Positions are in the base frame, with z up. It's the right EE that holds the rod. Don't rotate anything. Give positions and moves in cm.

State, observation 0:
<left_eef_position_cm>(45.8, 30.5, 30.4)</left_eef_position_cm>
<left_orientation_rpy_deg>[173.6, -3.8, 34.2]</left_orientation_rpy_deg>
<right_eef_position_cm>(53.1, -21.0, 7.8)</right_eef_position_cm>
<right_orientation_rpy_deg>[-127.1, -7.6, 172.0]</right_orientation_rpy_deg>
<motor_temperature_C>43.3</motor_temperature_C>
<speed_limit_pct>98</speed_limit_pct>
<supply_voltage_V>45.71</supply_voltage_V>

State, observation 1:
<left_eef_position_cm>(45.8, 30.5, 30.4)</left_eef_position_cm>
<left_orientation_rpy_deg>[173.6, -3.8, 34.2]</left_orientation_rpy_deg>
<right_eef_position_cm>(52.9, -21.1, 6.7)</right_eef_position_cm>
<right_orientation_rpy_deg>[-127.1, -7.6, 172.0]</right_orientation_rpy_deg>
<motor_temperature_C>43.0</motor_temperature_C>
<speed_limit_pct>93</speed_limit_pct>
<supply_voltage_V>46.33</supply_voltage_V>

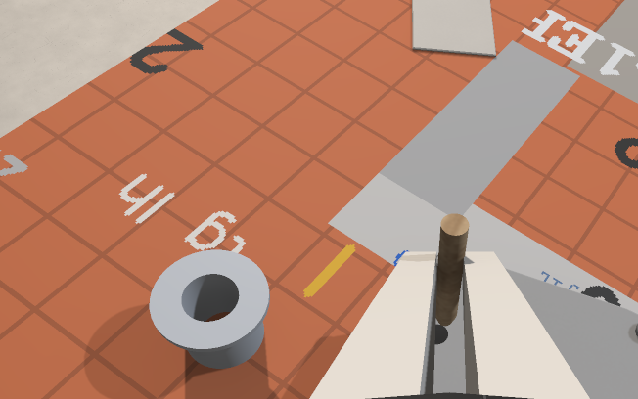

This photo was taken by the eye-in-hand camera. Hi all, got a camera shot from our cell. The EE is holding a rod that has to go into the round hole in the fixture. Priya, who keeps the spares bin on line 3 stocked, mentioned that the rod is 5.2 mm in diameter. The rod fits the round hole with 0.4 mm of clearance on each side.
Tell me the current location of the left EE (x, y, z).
(45.8, 30.5, 30.4)
